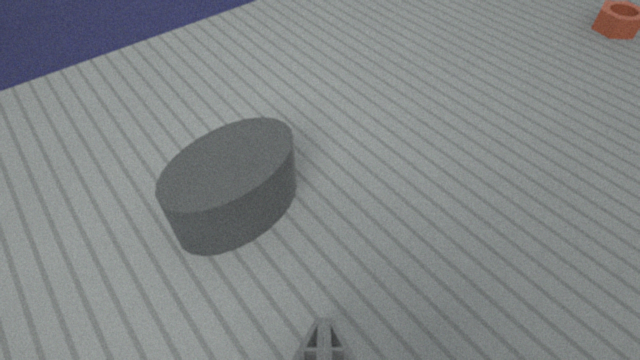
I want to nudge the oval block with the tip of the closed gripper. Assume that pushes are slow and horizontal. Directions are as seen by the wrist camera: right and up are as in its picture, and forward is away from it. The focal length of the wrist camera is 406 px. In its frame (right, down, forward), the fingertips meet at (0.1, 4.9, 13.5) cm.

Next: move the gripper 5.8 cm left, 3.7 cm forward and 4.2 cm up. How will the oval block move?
It slides, and turns clockwise by about 45° (seen from above).
